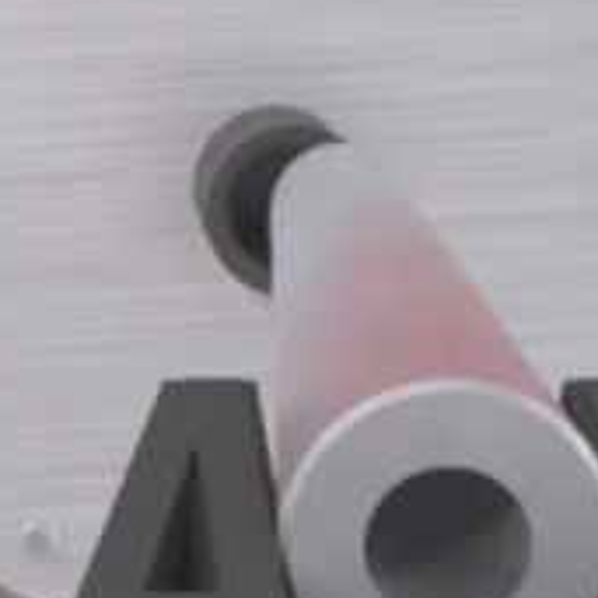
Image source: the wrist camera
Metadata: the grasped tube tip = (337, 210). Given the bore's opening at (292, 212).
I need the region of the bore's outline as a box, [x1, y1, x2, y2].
[231, 151, 352, 272]
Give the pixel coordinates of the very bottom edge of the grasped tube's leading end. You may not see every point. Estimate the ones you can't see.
(334, 275)
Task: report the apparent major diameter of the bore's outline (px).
124 px
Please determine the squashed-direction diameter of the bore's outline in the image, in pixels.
118 px
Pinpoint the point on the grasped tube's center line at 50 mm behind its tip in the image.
(361, 283)
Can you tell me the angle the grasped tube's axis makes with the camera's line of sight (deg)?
6.1°
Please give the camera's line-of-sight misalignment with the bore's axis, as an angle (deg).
12.8°
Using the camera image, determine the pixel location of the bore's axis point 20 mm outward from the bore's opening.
(320, 250)
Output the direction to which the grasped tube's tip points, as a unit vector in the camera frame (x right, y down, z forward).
[0.12, -0.24, 0.96]
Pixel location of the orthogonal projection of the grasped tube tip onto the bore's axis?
(321, 252)
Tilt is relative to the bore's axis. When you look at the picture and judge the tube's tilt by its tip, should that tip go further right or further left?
The tip should go further left.
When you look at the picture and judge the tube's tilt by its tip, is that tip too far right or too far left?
The tip is too far right.
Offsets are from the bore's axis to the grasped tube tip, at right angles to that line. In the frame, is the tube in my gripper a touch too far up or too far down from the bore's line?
up
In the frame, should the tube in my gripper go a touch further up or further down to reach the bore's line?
down
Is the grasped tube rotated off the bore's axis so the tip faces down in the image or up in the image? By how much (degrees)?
Down, 4.3°
